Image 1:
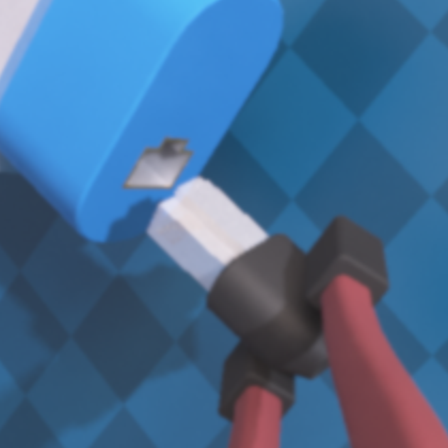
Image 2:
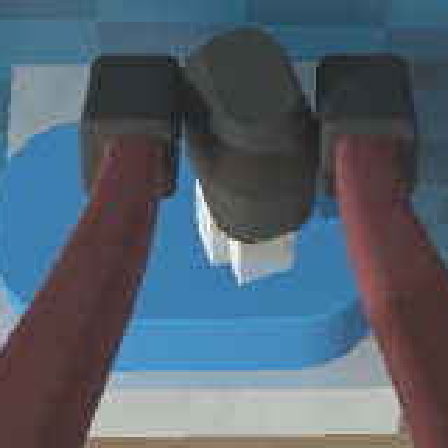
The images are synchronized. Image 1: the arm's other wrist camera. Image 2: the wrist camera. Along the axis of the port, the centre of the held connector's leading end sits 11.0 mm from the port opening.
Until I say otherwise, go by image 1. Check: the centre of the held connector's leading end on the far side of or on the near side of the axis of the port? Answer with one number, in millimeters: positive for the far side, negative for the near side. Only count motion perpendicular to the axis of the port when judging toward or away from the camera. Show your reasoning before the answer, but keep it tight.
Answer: Image 1: tip at (177, 205), port at (158, 168)
Image 2: tip at (249, 234), port at (259, 208)
Let g be the gap along the axis, d the offset away from image 1's camera, and s the offset downward in image 1
s ≈ 2.2 mm
In image 1 it looks 6.1 mm out along the axis: 0.87 g + 0.5 d = 6.1
In image 2 it looks -3.0 mm out along the axis: 0.35 g + 0.82 d - 0.45 s = -3.0
Solving: g = 11.2 mm, d = -7.2 mm
So: -7.2
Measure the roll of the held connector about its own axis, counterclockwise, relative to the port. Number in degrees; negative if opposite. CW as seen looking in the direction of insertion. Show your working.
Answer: Across its tip, its midline runs from (168, 224) to (185, 186)
Matched to the port, that would run from (162, 226) to (191, 184)
So it's rolled about 20° counterclockwise
So: 20
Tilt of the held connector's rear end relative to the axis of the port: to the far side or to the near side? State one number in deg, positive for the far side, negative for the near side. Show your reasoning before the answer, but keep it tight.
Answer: If it were straight, the held connector would be seen about 62° from end-on
It's seen about 70° from end-on
Its rear end leans 70 - 62 = 8° to the far side, so its tip points to the near side
So: 8
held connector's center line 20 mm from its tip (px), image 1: (266, 288)
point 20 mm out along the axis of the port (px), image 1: (236, 244)
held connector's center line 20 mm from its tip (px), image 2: (249, 151)
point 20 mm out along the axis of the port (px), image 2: (254, 148)
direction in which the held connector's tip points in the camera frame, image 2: [0.00, 0.50, 0.86]
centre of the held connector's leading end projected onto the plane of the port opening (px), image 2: (252, 263)
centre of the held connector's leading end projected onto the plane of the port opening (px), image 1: (133, 163)
